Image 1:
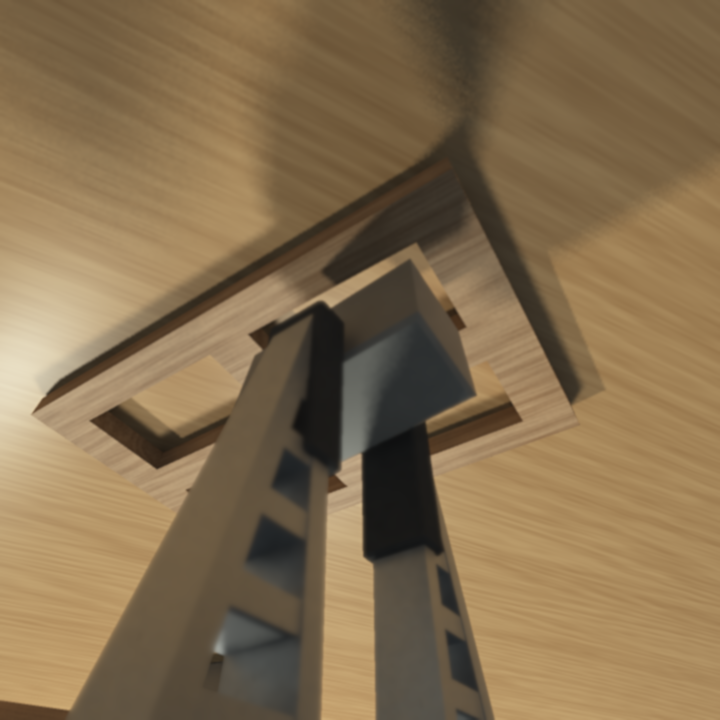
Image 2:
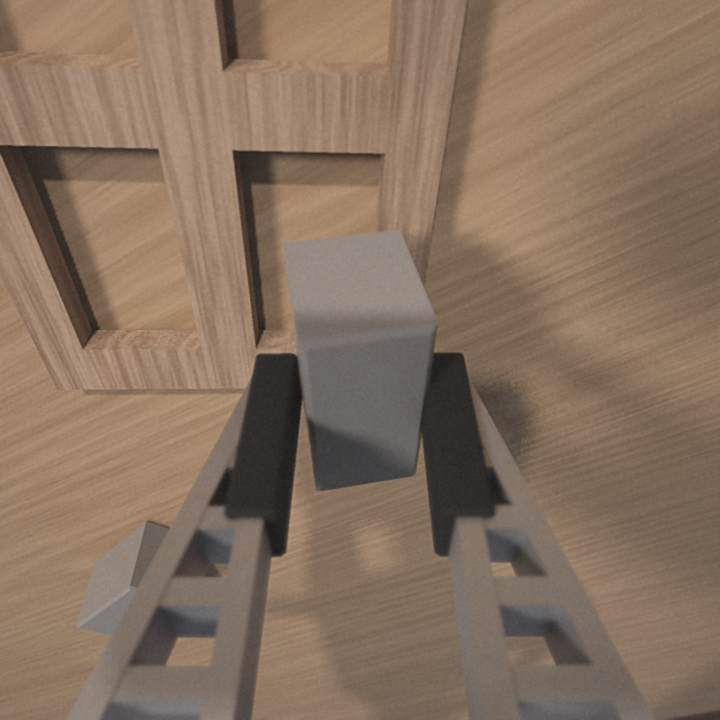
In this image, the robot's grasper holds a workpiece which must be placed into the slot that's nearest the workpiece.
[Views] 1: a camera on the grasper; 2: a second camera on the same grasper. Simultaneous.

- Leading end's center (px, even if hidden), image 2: (343, 321)
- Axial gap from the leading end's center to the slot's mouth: 12.2 mm
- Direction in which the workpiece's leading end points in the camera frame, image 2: [-0.18, -0.72, 0.67]
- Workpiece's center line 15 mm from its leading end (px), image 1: (351, 385)
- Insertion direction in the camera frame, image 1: [0.01, -0.64, 0.77]
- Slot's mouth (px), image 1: (356, 330)
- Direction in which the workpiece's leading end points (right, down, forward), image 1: [0.04, -0.53, 0.85]
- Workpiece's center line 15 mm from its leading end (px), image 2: (359, 386)
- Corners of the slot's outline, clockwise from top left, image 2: (232, 150), (385, 153), (369, 349), (256, 349)
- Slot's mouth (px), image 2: (311, 265)
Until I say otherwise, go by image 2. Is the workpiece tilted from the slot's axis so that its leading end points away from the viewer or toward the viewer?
Toward
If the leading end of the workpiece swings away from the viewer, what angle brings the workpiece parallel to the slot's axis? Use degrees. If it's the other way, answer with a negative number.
3.0
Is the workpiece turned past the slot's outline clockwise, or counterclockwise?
counterclockwise
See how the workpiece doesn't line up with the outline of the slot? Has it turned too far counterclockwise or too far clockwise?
counterclockwise
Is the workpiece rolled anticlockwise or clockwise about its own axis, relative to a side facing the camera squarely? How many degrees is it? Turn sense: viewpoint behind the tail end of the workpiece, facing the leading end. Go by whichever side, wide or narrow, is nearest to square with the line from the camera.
8.7° clockwise
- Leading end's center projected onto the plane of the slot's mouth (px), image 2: (342, 279)
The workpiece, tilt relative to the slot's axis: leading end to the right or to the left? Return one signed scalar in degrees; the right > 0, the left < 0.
-7.7
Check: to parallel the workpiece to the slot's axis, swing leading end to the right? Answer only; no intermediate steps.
Yes
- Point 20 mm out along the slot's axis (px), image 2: (309, 337)
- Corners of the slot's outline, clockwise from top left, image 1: (247, 334), (416, 242), (467, 327), (309, 399)
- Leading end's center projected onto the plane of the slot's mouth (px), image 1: (355, 306)
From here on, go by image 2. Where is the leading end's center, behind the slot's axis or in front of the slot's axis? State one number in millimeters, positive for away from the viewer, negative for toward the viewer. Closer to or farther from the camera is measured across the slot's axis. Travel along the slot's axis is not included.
3.3
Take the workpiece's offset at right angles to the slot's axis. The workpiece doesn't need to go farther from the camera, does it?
No, it doesn't.
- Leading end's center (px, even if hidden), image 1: (354, 341)
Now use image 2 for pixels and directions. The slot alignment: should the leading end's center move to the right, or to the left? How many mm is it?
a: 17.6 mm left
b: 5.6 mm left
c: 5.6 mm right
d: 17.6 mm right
b
